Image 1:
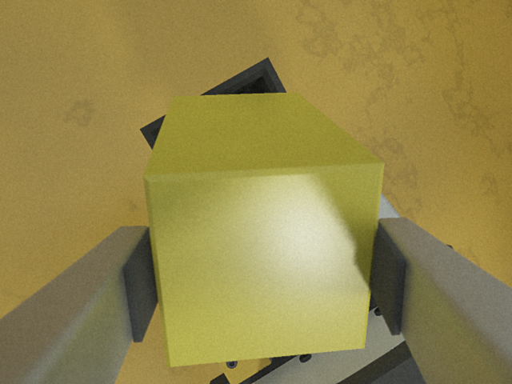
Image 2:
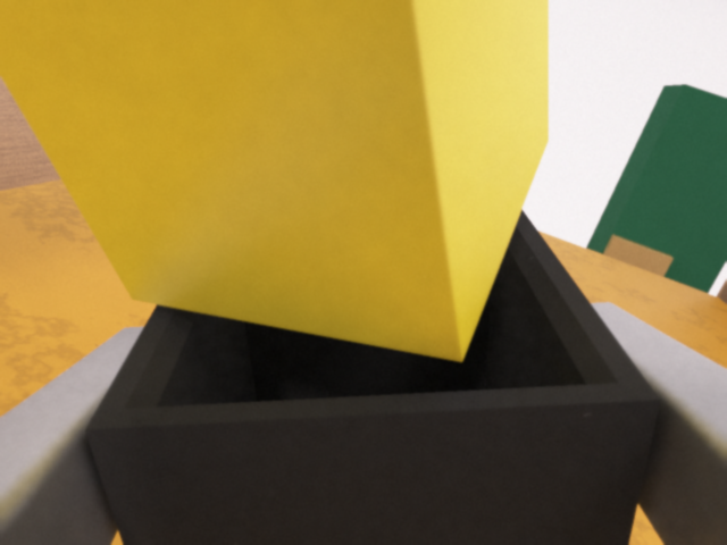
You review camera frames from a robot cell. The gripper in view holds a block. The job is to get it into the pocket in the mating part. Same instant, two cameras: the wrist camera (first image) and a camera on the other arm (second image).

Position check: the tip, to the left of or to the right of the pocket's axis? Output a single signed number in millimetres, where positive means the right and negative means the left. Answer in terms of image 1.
-2

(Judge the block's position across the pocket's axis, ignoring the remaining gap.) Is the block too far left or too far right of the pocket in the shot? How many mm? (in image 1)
Left, 2 mm
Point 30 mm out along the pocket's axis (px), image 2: [352, 41]

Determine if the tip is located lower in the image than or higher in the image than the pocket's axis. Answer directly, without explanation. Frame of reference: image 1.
Higher

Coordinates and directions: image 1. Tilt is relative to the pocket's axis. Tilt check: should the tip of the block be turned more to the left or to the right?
left
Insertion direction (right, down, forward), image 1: [-0.15, -0.13, 0.98]
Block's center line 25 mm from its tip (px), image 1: [243, 177]
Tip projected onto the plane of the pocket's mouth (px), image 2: [358, 273]
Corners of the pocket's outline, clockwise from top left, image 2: [229, 227], [495, 213], [590, 371], [150, 394]

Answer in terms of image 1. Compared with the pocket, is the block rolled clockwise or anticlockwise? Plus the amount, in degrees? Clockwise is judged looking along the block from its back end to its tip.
27° clockwise

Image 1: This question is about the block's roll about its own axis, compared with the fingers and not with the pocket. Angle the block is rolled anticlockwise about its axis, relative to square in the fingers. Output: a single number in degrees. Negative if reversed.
-1
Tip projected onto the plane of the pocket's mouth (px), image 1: [235, 152]
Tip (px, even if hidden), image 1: [237, 153]
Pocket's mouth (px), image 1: [240, 157]
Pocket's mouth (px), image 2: [365, 281]
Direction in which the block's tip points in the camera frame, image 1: [-0.11, -0.38, 0.92]
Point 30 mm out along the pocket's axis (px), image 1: [251, 161]
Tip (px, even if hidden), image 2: [355, 220]

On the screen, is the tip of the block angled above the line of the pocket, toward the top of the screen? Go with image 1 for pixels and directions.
Yes

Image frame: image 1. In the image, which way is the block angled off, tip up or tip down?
Tip up
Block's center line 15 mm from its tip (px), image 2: [328, 115]
